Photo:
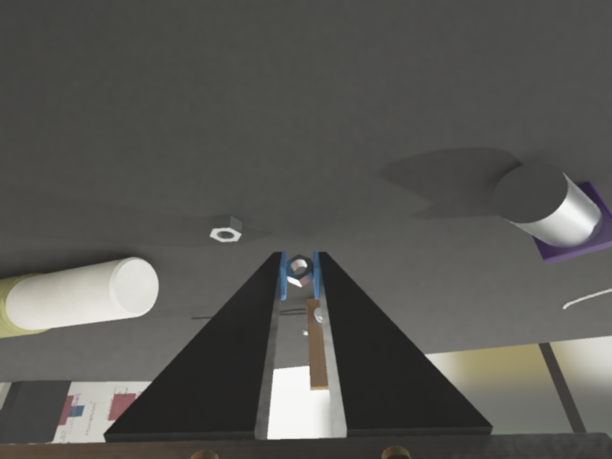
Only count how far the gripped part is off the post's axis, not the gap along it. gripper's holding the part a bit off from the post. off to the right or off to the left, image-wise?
to the left
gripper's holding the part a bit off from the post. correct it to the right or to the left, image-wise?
to the right
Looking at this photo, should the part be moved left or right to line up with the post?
It should be moved right.
